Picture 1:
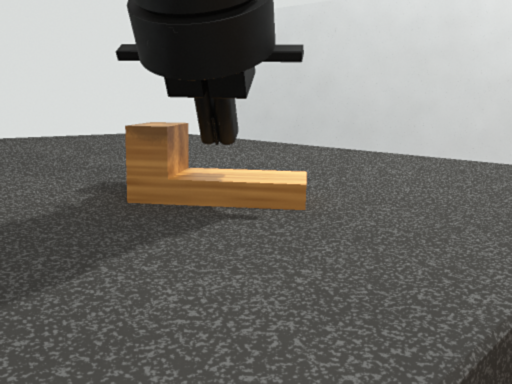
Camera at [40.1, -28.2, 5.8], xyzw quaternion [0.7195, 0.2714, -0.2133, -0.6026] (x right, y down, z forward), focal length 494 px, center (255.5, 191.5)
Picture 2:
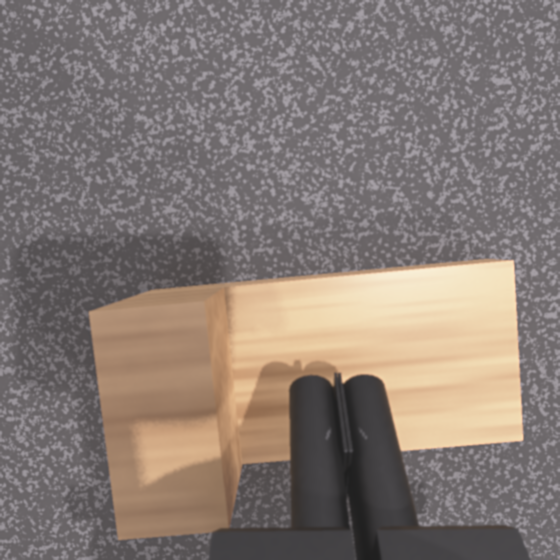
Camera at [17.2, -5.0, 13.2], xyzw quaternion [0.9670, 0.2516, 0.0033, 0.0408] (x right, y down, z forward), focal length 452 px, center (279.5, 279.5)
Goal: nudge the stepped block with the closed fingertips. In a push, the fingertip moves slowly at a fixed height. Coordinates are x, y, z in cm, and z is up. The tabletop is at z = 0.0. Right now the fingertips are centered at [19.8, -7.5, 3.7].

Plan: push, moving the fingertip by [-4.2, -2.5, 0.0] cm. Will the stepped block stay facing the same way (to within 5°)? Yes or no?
Yes

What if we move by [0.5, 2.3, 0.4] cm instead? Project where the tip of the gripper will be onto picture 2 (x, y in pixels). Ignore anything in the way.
[414, 327]
